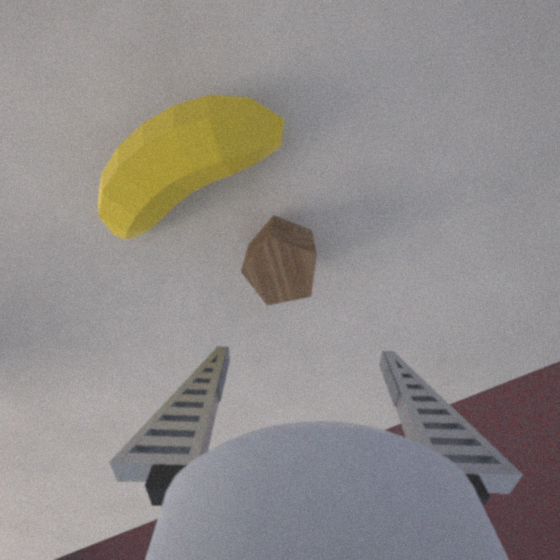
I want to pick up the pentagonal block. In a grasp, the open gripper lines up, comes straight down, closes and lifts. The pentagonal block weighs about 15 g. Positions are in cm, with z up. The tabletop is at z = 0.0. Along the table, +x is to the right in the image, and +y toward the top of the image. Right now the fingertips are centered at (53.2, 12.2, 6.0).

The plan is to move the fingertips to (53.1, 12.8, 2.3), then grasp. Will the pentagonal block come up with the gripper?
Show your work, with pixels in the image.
Open fingertips: (239, 292) and (362, 295)
Their height above the table: 2.3 cm
Way in: clear.
The fingers overlap it by 0.9 cm from their tips.
They only catch its edge, so the first finger pushes it aside.
Answer: No.

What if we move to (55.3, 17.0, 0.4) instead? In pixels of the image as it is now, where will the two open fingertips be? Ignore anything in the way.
(283, 202) and (410, 205)

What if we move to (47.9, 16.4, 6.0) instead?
(69, 261) and (247, 265)

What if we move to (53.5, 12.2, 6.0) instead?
(236, 353) and (388, 357)

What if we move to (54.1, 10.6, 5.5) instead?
(255, 372) and (393, 376)

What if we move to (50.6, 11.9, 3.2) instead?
(187, 318) and (312, 322)

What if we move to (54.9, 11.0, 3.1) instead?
(275, 332) and (397, 335)

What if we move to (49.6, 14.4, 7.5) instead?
(110, 334) and (296, 339)
